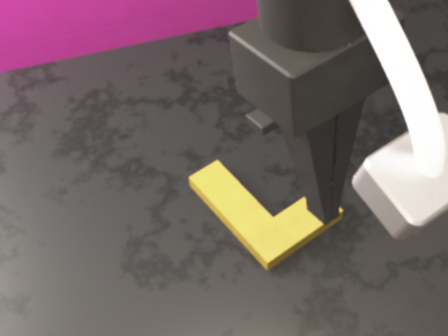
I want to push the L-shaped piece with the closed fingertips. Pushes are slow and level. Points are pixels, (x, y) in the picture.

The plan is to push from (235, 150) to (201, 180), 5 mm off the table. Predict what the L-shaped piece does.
It slides, and turns counterclockwise by about 20° (seen from above).
